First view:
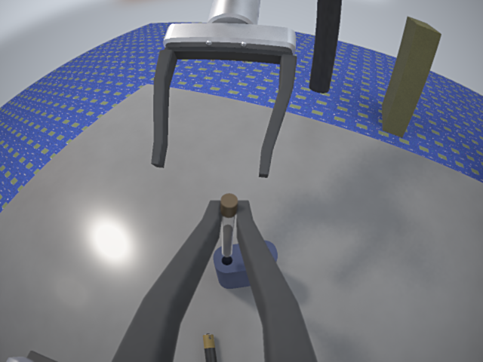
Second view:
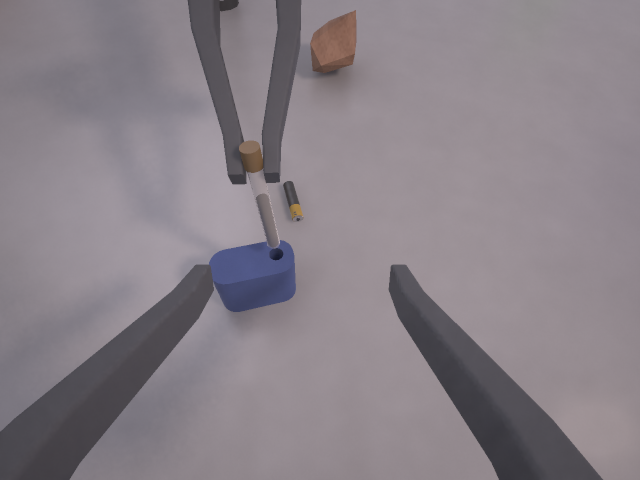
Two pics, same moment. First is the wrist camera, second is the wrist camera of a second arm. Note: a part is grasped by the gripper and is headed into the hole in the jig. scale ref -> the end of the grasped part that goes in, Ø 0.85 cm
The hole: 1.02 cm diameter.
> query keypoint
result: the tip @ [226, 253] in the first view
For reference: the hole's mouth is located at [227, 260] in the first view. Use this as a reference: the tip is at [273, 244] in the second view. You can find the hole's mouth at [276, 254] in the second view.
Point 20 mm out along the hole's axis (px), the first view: [225, 250]
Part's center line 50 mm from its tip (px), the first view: [228, 224]
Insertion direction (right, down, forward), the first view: [0.00, 0.67, 0.74]
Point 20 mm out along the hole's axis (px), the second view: [274, 237]
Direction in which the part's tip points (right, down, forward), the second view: [0.04, 0.60, 0.80]
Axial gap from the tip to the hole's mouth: 13.9 mm
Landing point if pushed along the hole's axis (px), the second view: [275, 254]
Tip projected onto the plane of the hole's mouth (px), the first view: [227, 259]

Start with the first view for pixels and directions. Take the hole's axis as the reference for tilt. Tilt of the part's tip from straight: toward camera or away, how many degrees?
Away, 4°

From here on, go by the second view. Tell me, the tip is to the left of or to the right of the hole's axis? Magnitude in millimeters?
Left, 0.7 mm
